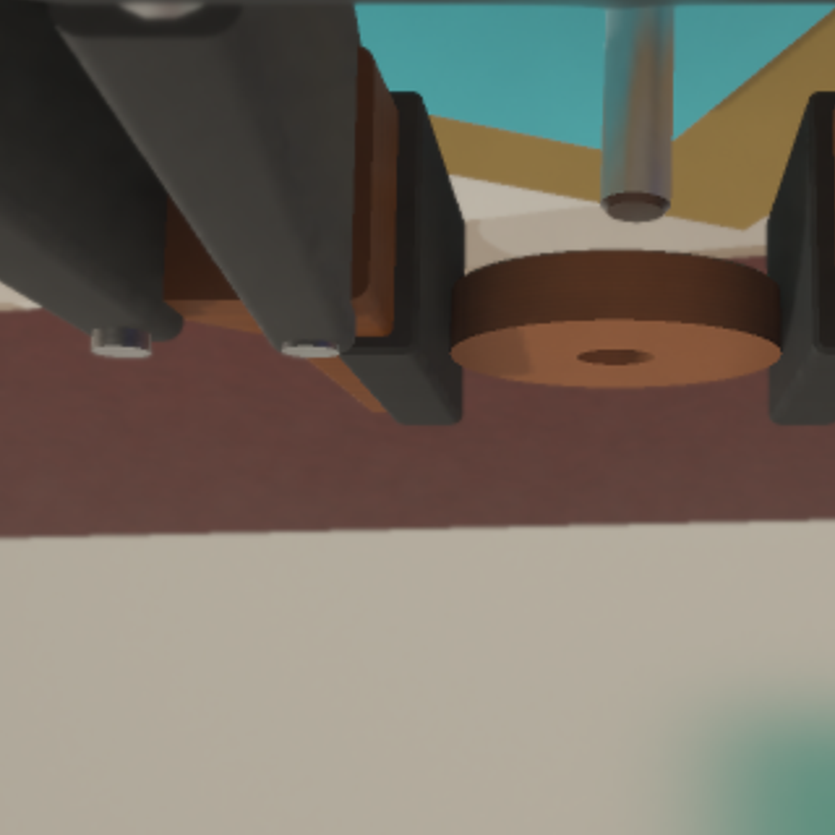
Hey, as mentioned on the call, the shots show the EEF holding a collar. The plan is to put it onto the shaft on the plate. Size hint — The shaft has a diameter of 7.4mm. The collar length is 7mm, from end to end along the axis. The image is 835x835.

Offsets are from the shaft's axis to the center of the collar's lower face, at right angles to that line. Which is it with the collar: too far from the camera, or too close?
Too far from the camera, 4.0 mm.

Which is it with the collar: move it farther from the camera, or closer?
Move it closer to the camera, 4.0 mm.

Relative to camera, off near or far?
Far

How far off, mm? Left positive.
1.8 mm

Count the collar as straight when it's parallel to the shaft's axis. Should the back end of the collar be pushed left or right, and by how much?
Left, 2°

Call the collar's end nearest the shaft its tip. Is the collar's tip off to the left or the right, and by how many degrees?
The left, 2°

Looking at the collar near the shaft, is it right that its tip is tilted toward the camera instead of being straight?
Yes
